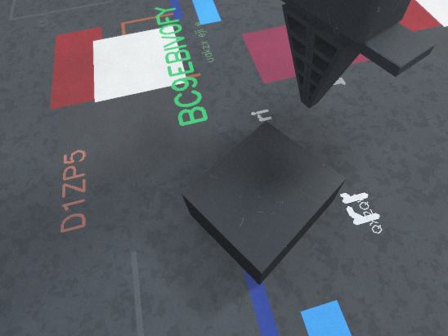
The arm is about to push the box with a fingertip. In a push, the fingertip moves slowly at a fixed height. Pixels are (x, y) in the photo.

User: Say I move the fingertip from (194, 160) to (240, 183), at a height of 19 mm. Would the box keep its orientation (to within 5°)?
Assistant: Yes
